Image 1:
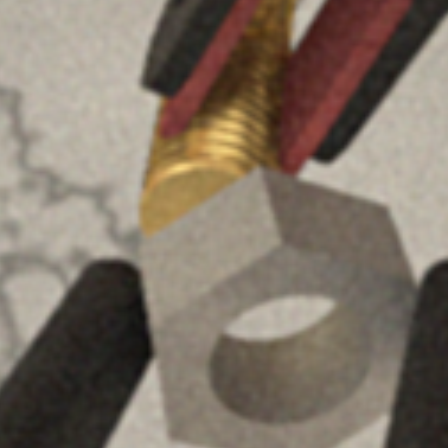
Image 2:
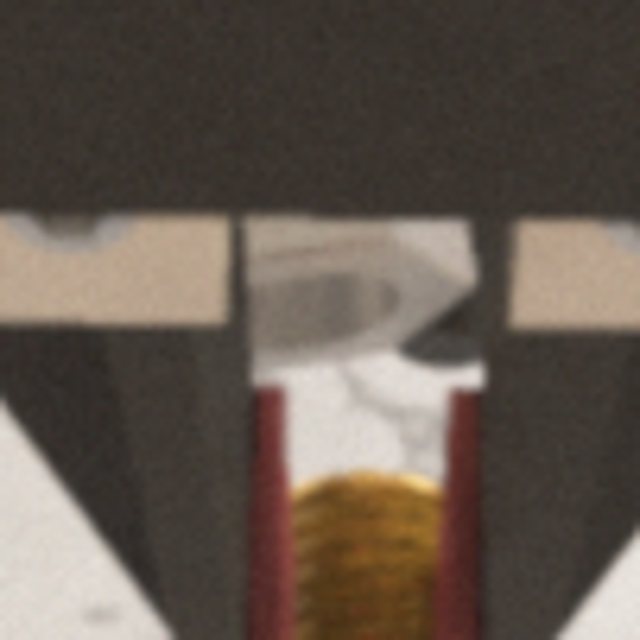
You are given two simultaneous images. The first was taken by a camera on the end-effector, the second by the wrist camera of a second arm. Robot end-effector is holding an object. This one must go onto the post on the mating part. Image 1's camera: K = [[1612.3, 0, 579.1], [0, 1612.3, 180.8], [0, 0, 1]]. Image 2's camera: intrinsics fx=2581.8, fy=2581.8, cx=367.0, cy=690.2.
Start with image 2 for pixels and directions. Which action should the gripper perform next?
Swing the object's rear end 10 degrees right and 7 degrees away from the camera, pivoting on its leading end. Move the object 4 mm right and 5 mm away from the camera. Then push it straight on.
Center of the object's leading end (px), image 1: [270, 278]
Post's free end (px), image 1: [207, 219]
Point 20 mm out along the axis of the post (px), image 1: [185, 379]
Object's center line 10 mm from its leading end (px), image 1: [291, 360]
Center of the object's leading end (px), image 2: [306, 313]
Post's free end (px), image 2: [367, 506]
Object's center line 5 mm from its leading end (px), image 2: [293, 241]
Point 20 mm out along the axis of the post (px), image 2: [370, 233]
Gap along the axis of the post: 11 mm
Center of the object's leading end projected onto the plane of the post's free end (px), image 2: [302, 472]
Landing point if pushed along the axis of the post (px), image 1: [277, 195]
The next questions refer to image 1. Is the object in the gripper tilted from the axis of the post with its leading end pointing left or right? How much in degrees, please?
12 degrees left
